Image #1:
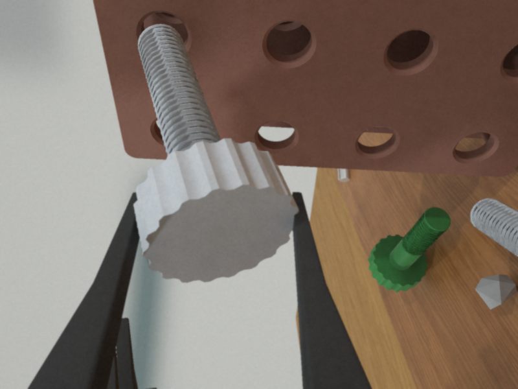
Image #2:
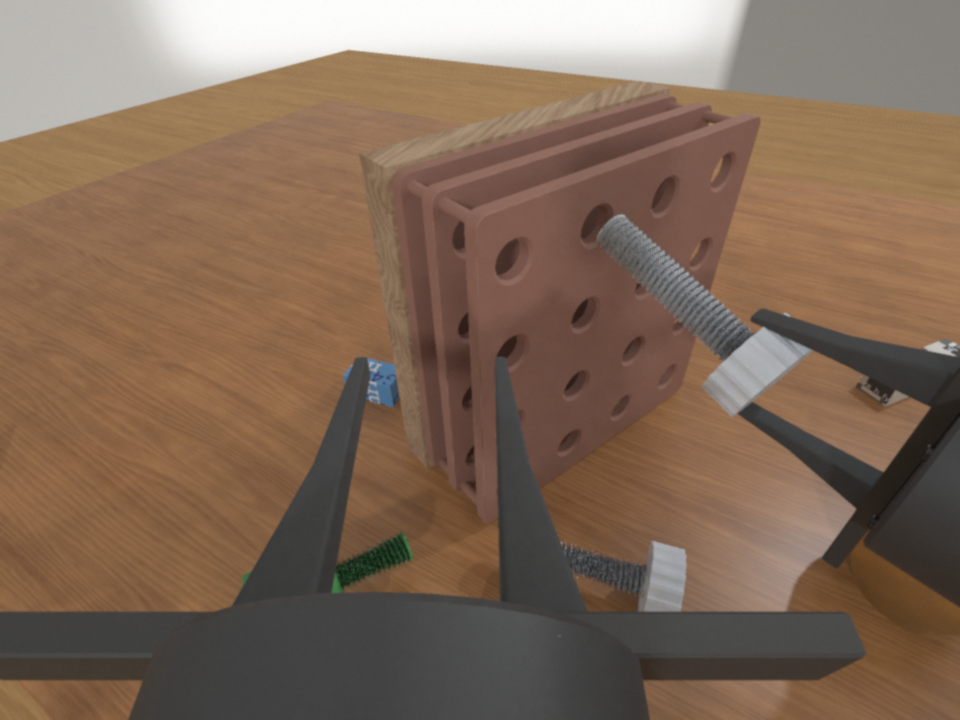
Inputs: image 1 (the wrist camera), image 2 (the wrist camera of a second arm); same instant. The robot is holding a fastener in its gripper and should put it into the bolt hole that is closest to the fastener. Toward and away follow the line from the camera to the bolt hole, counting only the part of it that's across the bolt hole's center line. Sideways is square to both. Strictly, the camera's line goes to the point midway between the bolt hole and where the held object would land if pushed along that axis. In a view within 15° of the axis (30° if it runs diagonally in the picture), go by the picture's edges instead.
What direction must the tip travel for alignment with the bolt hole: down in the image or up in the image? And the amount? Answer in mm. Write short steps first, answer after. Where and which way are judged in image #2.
Tip at x=610, y=229, bolt hole at x=597, y=226
Gap along the axis ≈ 6.1 mm
Pushed straight in, it lands at x=599, y=224
Its miss has a component of 2.4 px up in the image
Scale that way ≈ 2.49 px/mm
Offset = 2.4 / 2.49 = 1.0 mm
Answer: 1.0 mm down
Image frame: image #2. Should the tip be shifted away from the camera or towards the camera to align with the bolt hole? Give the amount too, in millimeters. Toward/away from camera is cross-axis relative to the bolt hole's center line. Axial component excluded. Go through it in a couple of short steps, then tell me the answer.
Image #2: tip at x=610, y=229, bolt hole at x=597, y=226
Image #1: tip at x=160, y=43, bolt hole at x=164, y=36
Let g be the gap along the axis, d the offset away from image #2's camera, and s the offset downward in image #2
s ≈ -1.0 mm
In image #2 it looks 5.3 mm out along the axis: 0.82 g + 0.57 d = 5.3
In image #1 it looks 2.7 mm out along the axis: 0.53 g - 0.82 d + 0.21 s = 2.7
Solving: g = 6.2 mm, d = 0.4 mm
Answer: 0.4 mm towards
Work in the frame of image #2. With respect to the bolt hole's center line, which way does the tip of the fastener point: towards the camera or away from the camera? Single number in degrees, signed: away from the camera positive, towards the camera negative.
-9
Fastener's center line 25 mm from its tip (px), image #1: x=174, y=86
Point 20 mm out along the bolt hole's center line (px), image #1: x=156, y=68
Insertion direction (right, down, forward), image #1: [0.00, -0.76, 0.65]
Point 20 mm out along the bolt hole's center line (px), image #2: x=634, y=243
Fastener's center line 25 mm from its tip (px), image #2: x=652, y=268
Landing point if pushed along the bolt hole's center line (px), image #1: x=162, y=34
